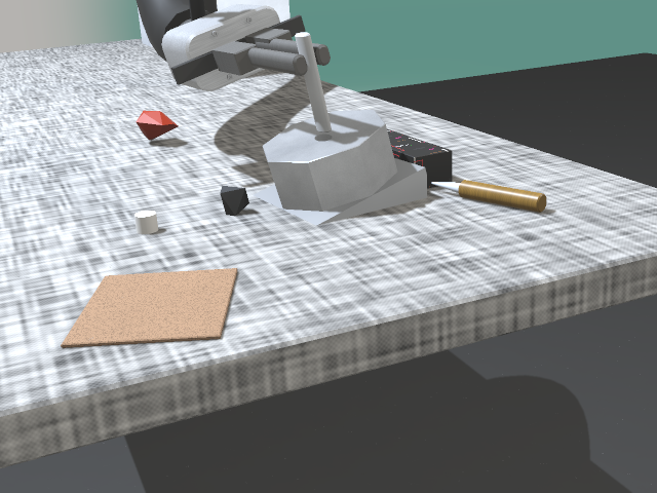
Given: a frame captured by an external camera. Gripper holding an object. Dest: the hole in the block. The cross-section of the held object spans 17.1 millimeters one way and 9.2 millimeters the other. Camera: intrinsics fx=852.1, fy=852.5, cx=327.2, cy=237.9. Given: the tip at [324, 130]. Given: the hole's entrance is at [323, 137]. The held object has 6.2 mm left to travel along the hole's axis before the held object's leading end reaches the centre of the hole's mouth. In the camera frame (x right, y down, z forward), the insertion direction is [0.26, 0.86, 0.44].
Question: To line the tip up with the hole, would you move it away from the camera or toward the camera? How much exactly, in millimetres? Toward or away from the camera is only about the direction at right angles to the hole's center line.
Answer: Hard to tell from this view: probably between 2 mm toward and 9 mm away. A closer look or another angle would help.
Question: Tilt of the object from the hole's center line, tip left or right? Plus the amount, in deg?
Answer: 3.0° left
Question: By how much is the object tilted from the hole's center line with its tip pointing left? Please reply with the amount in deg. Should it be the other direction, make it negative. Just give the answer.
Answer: 3.0
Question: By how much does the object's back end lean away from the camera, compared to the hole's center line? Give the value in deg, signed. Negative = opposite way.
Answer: 2.4
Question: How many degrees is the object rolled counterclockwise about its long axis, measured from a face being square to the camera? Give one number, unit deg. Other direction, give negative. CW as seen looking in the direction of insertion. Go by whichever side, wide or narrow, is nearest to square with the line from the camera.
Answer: 27.4
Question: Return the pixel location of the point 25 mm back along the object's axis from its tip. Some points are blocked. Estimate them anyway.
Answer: [317, 99]
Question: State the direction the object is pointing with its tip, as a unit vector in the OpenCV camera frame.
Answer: [0.22, 0.89, 0.40]
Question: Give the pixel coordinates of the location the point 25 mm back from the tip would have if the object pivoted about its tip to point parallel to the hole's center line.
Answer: [315, 100]
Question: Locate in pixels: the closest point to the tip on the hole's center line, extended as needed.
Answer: [321, 130]
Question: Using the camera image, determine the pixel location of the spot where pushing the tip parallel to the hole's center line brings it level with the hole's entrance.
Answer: [326, 137]
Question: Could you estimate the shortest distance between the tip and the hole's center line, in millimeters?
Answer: 3
